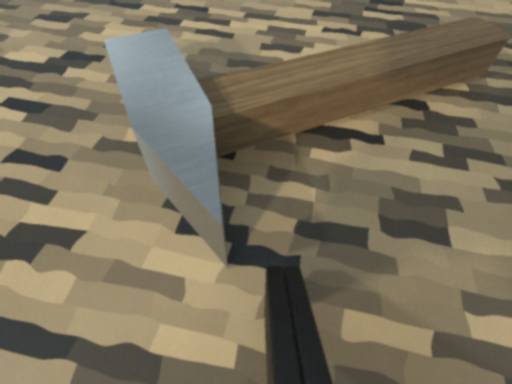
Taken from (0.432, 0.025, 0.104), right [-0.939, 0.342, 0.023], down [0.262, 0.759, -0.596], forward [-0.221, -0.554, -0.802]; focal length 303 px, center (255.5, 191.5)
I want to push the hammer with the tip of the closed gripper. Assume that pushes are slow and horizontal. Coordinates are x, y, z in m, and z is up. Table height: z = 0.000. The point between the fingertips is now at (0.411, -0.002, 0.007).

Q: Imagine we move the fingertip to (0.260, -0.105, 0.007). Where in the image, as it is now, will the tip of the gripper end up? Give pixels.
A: (441, 52)

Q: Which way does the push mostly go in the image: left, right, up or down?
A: up

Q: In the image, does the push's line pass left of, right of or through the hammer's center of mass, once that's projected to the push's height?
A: Right of it

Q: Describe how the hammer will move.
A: It slides, and turns counterclockwise by about 10° (seen from above).

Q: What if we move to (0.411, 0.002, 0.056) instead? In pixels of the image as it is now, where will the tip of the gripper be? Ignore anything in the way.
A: (315, 221)

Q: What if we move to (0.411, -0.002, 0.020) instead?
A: (285, 275)

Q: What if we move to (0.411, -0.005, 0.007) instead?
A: (278, 281)
